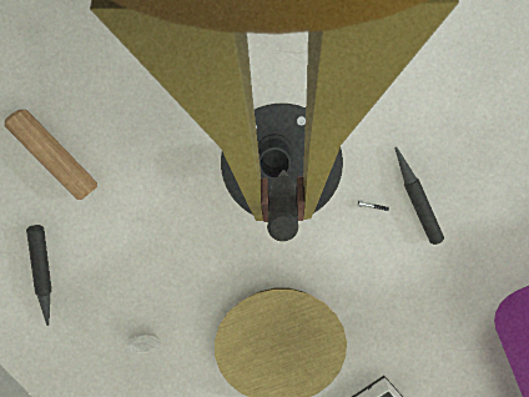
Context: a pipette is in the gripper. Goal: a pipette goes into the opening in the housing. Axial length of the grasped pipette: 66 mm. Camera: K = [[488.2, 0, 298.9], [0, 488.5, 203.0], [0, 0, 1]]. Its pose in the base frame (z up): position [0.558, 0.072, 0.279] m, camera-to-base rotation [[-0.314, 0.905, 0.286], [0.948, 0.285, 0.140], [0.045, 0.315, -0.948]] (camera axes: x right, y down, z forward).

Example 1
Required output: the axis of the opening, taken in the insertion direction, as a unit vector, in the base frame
[0.00, 0.00, -1.00]

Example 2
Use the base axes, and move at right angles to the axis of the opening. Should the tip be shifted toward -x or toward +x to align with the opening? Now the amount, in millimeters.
+x, 8.9 mm

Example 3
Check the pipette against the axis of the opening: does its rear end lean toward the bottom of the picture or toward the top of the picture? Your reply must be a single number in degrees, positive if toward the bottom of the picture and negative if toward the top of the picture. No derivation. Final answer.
0

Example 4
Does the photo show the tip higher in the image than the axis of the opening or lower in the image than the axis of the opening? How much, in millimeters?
Higher, 8.1 mm

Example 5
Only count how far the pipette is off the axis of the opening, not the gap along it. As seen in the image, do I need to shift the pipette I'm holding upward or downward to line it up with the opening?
downward

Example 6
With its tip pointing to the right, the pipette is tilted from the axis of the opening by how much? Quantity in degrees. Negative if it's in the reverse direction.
1

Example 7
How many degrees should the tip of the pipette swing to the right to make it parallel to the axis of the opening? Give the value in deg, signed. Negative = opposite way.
-1

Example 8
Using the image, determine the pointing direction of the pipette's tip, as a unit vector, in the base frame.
[0.00, 0.02, -1.00]

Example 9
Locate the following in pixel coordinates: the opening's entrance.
(274, 163)

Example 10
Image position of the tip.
(283, 171)

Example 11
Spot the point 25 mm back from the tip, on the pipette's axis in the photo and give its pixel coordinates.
(283, 188)

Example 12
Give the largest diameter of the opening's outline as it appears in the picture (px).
29 px

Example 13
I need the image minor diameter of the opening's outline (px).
28 px

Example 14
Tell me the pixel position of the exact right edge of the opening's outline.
(289, 163)

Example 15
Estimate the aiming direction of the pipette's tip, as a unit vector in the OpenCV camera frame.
[-0.03, -0.31, 0.95]

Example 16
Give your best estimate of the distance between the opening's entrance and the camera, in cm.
25.6 cm

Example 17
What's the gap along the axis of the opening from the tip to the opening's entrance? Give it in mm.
Can't tell exactly when looking along the axis: probably 29 to 56 mm. A side view would settle it.

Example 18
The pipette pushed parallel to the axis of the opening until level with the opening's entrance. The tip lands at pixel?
(282, 148)

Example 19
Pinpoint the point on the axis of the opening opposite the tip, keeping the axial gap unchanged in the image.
(274, 190)

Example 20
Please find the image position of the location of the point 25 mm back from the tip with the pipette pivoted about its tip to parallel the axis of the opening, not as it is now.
(284, 188)
